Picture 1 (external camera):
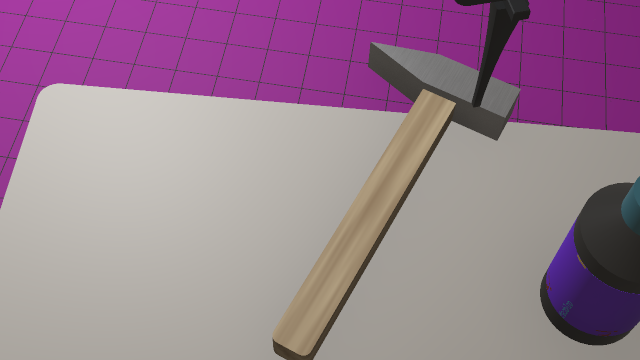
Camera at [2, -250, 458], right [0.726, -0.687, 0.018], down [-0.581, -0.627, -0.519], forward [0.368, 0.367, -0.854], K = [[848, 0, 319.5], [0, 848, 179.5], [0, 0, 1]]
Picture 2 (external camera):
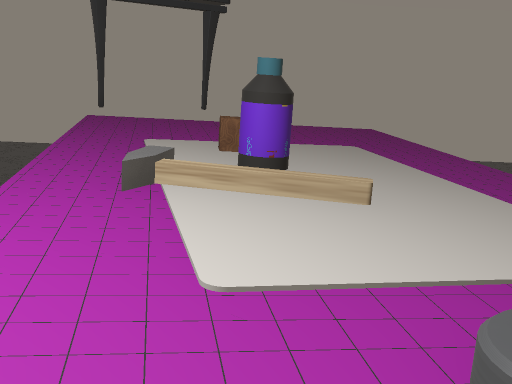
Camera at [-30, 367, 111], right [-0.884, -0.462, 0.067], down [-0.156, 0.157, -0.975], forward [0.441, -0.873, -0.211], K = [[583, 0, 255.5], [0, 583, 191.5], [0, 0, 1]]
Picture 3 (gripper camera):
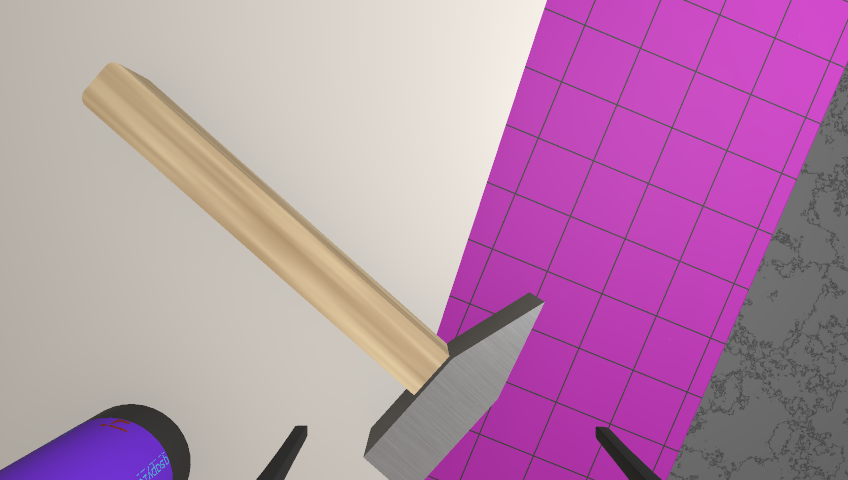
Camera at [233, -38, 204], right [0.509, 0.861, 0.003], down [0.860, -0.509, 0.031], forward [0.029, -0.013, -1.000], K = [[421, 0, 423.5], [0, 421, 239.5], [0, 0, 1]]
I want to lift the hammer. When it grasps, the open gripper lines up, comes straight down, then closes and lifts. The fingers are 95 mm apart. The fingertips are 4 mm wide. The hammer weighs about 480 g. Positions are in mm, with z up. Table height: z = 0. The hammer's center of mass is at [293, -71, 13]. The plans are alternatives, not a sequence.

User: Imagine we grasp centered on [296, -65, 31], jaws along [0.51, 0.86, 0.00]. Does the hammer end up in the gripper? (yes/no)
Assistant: no

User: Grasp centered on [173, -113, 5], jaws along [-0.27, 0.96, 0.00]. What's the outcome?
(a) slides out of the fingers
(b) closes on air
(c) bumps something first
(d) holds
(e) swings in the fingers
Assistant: e
